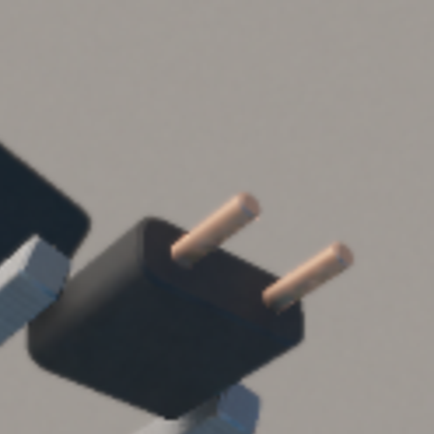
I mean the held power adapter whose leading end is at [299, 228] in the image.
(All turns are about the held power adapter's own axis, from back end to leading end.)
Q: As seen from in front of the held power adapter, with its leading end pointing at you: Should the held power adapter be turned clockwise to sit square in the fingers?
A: yes
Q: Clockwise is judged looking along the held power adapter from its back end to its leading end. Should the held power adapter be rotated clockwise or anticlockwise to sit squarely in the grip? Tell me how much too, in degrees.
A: anticlockwise, 14°
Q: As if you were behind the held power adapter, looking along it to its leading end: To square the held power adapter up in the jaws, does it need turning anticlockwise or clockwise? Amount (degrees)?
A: anticlockwise, 14°
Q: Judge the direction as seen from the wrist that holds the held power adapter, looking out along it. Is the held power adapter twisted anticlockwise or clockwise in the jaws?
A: clockwise
